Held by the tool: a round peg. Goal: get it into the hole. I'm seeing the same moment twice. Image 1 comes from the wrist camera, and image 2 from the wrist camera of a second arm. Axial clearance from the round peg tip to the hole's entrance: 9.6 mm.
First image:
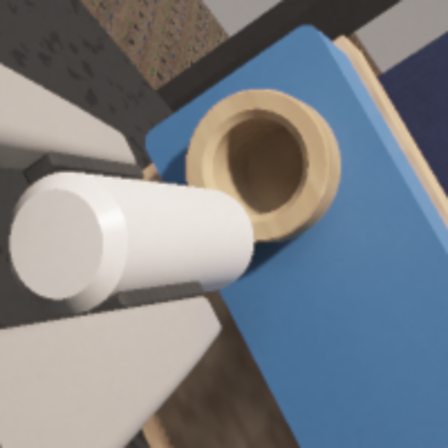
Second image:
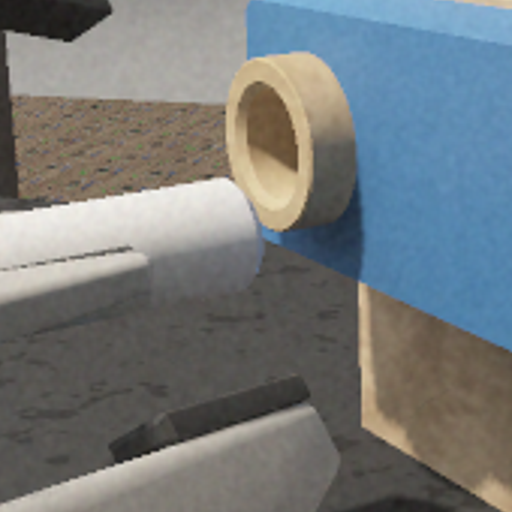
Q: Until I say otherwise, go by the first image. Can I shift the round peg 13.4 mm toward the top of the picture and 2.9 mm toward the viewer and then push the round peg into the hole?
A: Yes. It's already straight, so go ahead.

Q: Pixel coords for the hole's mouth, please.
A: [254, 165]

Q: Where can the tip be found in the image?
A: [210, 240]

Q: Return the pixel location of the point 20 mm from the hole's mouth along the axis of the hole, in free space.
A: [209, 156]

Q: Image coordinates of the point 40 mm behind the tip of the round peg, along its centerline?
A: [81, 243]

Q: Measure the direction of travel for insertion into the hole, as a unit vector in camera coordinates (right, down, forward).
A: [0.38, -0.01, 0.93]

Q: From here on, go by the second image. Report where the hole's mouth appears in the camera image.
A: [265, 145]

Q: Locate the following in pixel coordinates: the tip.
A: [242, 232]

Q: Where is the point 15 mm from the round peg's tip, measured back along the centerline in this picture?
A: [149, 250]

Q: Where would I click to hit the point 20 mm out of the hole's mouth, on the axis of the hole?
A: [147, 164]

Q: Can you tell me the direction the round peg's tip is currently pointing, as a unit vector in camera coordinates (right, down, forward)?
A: [0.86, -0.16, 0.49]

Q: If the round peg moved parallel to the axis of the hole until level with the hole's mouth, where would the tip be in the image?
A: [298, 221]

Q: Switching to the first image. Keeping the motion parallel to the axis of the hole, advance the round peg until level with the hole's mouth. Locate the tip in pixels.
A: [232, 239]

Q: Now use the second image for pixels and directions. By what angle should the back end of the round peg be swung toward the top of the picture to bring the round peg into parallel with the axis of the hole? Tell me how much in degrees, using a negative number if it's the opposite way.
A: 0
